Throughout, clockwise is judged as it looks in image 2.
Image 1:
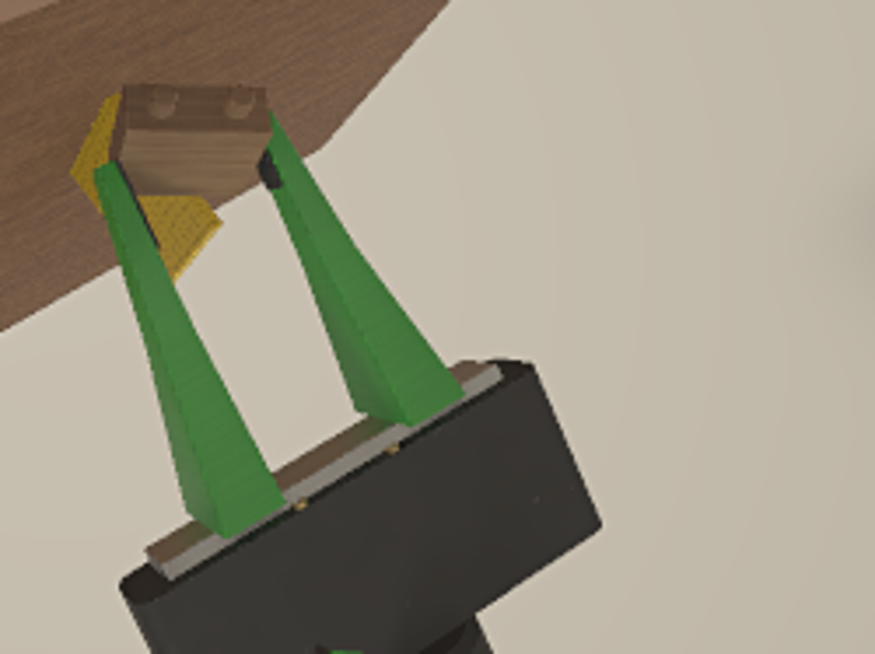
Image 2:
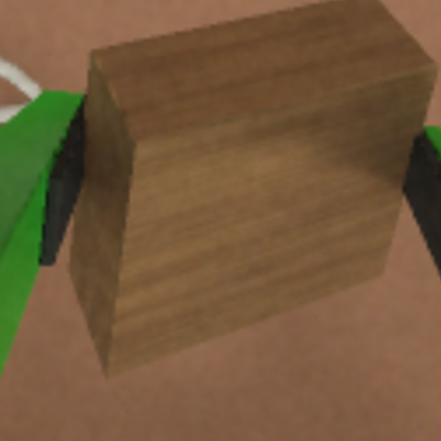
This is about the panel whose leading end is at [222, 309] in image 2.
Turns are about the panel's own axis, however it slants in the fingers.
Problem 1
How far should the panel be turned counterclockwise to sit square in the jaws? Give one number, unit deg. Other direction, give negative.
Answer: -28

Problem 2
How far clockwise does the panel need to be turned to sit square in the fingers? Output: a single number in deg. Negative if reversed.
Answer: +28
